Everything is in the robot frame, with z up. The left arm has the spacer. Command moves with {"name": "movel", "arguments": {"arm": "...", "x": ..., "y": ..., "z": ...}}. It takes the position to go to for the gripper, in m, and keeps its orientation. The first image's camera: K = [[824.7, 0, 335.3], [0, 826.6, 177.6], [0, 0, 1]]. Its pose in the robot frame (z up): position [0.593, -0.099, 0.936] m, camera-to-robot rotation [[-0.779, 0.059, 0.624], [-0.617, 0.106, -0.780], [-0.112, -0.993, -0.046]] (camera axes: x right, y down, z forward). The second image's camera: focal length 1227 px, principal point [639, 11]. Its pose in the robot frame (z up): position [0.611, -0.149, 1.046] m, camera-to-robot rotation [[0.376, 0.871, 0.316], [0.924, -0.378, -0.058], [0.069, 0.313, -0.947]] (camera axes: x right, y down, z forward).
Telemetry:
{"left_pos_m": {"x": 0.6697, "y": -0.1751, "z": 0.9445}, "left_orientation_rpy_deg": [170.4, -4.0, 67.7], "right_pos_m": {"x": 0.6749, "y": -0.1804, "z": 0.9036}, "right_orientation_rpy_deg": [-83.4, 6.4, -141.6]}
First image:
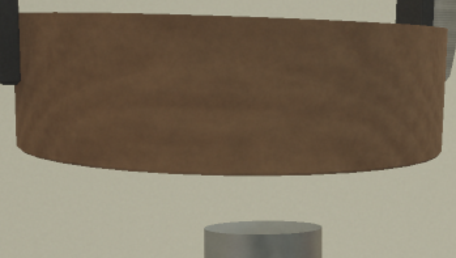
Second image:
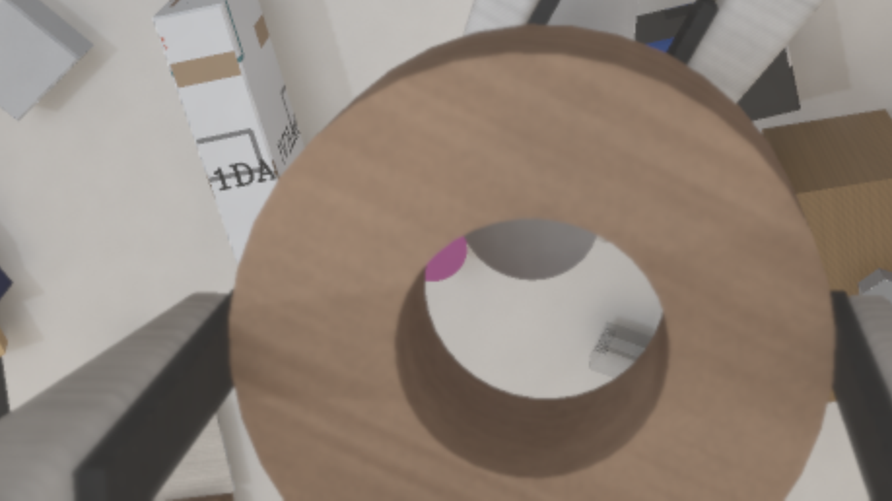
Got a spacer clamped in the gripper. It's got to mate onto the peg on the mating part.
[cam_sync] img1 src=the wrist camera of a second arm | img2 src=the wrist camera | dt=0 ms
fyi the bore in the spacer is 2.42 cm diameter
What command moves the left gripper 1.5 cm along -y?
{"name": "movel", "arguments": {"arm": "left", "x": 0.6697, "y": -0.1901, "z": 0.9445}}
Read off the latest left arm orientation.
[170.4, -4.0, 67.7]
